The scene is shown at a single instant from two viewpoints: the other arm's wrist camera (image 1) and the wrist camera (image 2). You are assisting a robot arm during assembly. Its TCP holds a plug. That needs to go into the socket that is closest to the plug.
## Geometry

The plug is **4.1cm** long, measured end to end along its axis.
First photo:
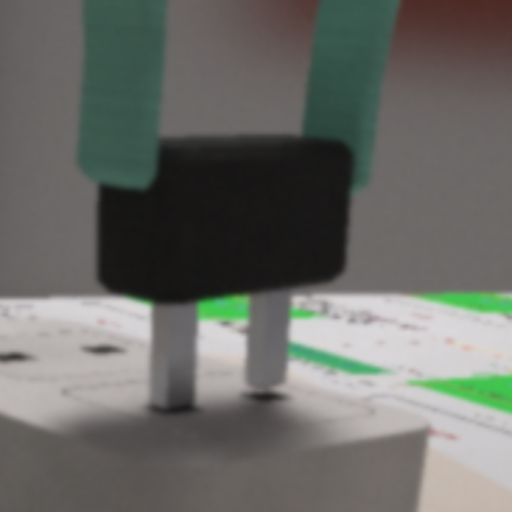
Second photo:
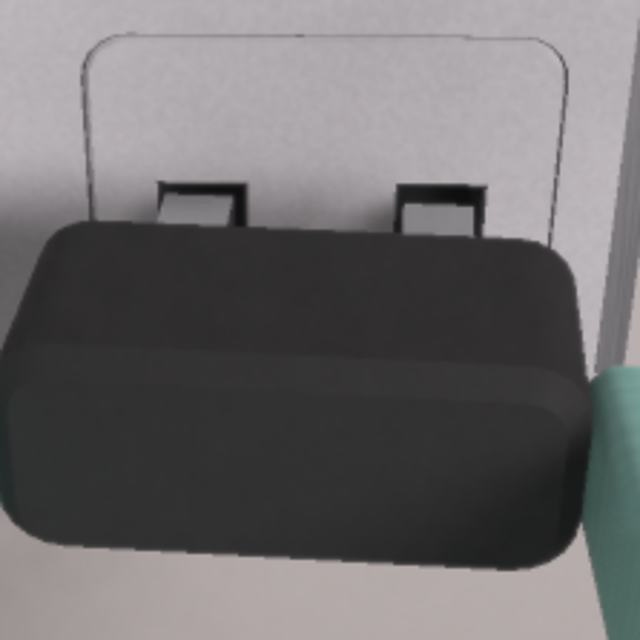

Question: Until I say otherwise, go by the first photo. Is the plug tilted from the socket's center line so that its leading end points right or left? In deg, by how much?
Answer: right, 3°
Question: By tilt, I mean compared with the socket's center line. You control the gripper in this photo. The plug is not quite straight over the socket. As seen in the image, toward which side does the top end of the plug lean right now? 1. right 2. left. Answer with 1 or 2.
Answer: 2
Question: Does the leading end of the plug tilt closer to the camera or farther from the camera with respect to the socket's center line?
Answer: farther
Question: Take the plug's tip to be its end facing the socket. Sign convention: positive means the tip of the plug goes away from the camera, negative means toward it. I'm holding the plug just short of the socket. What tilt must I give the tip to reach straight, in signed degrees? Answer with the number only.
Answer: -3
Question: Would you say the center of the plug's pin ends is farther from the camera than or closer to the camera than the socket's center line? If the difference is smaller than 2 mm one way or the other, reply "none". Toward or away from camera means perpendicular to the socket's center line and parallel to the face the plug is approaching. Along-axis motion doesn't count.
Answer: none
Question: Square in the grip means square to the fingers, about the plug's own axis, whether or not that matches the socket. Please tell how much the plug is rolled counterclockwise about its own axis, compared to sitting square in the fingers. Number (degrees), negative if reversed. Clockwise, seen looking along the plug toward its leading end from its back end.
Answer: 0
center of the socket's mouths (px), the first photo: (221, 401)
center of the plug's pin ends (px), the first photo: (220, 395)
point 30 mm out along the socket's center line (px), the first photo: (239, 216)
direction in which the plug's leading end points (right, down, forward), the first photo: [-0.04, 0.95, 0.30]
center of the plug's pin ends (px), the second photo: (318, 217)
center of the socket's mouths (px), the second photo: (321, 212)
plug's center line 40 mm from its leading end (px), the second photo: (284, 470)
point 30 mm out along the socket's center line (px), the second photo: (324, 390)
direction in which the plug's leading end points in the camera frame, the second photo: [0.08, -0.55, 0.83]
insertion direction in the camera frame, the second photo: [0.01, -0.56, 0.83]
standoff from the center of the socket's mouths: 1.1 mm
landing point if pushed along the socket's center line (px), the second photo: (318, 211)
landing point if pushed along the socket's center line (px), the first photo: (219, 401)
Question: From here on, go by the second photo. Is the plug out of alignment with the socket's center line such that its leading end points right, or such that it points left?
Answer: right
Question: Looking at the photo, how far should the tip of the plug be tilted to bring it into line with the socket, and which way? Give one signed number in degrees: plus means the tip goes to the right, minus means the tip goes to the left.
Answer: -4°
